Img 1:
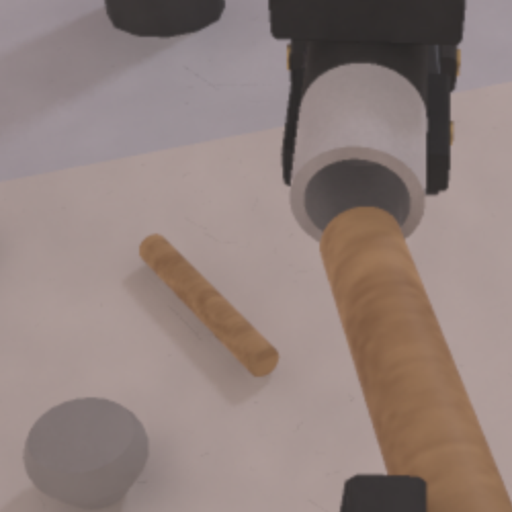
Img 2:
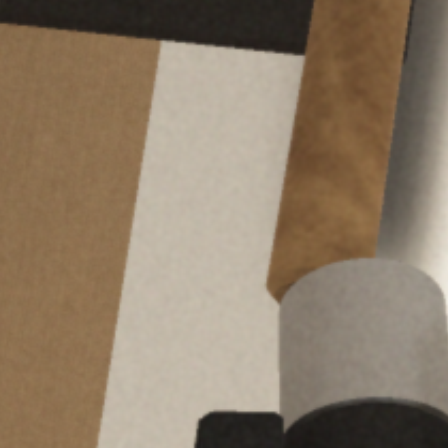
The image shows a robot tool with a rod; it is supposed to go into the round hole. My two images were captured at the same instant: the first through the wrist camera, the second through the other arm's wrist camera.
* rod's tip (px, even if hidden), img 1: (359, 239)
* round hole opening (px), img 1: (357, 203)
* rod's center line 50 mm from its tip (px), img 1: (452, 503)
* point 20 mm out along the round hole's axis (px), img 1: (349, 312)
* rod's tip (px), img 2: (315, 301)
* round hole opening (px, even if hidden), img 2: (361, 314)
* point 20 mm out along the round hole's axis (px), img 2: (353, 185)
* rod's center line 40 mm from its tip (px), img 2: (361, 8)
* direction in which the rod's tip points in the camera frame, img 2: [-0.16, 0.95, -0.28]
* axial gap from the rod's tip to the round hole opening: 1.5 mm
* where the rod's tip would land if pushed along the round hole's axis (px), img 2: (316, 312)
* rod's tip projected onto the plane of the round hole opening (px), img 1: (359, 231)
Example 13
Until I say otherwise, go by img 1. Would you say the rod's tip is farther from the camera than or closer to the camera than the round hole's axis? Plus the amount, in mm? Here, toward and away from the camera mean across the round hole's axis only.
farther, 5.1 mm
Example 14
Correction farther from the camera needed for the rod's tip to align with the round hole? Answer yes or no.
no
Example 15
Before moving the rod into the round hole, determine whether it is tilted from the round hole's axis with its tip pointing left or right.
left
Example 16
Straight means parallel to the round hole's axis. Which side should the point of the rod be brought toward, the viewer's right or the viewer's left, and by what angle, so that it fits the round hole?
The viewer's right, 14°
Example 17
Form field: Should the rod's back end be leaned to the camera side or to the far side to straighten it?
The back end should be leaned 10° to the far side.
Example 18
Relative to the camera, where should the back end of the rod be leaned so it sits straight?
Away from the camera
